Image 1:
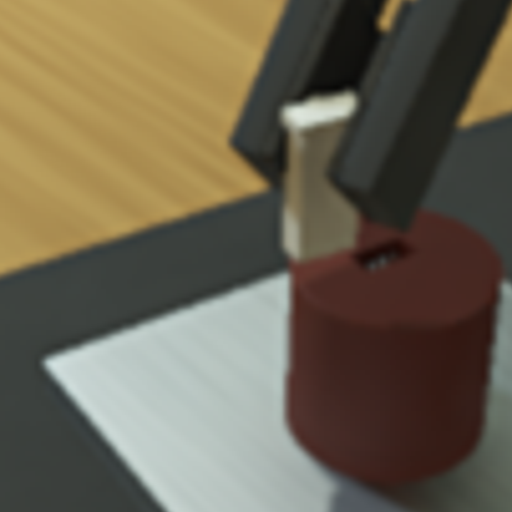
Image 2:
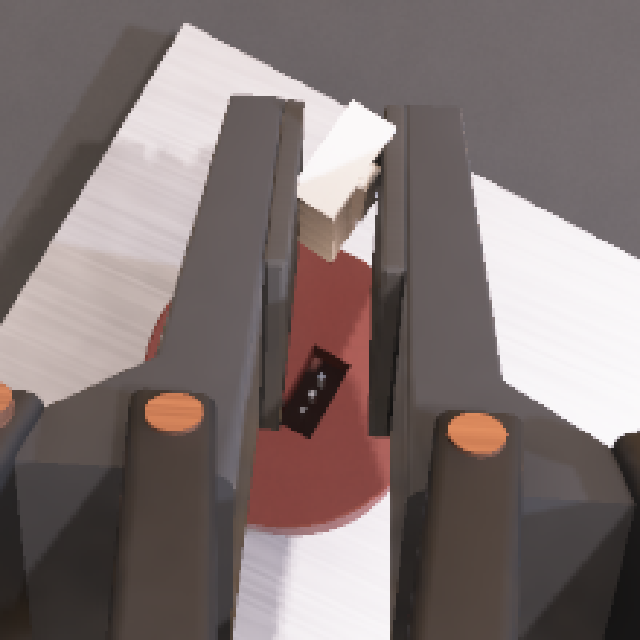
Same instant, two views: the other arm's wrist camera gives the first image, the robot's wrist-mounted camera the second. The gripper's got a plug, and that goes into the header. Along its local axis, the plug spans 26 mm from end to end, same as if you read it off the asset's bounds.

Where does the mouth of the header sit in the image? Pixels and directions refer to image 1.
x=384, y=253
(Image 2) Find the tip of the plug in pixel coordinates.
x=337, y=217
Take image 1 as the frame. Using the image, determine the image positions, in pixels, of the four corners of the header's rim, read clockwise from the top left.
x=349, y=255, x=399, y=236, x=418, y=252, x=367, y=271
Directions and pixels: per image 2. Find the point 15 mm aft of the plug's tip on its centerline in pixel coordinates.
x=340, y=185
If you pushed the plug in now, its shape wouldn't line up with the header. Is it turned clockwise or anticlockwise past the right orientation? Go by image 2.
It's turned clockwise past it.
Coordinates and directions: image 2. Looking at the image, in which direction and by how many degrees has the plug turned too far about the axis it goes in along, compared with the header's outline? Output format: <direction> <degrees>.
clockwise 5
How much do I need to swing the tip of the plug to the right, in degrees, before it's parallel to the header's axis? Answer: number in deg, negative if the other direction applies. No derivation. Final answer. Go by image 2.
1
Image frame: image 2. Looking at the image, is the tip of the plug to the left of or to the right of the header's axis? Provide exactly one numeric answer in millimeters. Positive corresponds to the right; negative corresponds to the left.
4
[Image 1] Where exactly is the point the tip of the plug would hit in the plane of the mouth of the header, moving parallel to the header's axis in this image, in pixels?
x=316, y=307
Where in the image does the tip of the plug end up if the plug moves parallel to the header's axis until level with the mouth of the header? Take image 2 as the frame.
x=337, y=240
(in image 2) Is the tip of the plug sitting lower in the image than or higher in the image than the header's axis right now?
higher
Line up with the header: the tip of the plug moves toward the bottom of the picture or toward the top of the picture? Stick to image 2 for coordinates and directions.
down
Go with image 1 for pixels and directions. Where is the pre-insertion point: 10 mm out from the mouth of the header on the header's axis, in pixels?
x=387, y=206
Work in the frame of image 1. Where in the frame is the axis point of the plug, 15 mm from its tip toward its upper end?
x=323, y=168
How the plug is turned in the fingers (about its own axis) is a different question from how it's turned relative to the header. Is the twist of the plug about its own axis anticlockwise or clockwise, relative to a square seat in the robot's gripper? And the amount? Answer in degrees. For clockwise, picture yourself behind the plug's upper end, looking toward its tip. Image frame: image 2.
30° clockwise
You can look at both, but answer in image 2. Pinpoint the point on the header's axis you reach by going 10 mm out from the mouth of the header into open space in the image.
x=310, y=381
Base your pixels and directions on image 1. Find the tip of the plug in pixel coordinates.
x=319, y=247
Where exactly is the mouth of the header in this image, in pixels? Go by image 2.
x=312, y=391
